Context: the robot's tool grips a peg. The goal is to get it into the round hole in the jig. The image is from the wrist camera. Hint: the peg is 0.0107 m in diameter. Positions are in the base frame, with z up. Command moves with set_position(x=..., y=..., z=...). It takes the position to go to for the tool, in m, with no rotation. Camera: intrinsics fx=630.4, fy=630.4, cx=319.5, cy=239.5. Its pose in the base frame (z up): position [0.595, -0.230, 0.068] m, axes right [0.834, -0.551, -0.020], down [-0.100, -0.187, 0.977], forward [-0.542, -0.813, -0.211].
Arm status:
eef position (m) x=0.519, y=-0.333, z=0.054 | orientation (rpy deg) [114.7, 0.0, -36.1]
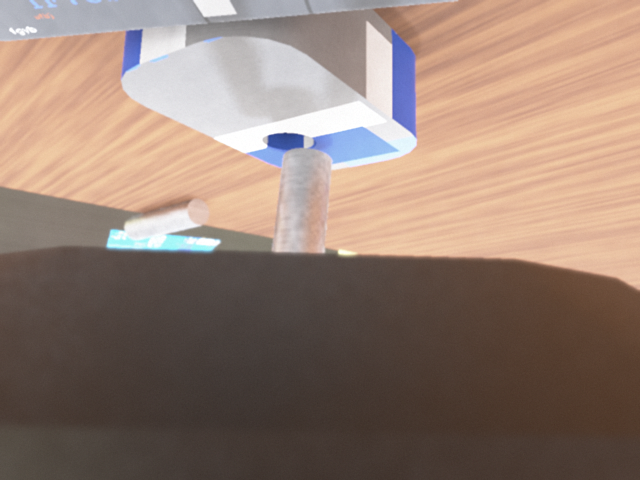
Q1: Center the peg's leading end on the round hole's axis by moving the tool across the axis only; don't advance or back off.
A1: set_position(x=0.516, y=-0.330, z=0.054)

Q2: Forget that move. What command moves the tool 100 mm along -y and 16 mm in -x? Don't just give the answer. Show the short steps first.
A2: Now at x=0.519, y=-0.333, z=0.054
Move by x=-0.016, y=-0.100, z=0.000
x: 0.519 - 0.016 = 0.503
y: -0.333 - 0.100 = -0.433
z: 0.054 + 0.000 = 0.054
Answer: set_position(x=0.503, y=-0.433, z=0.054)
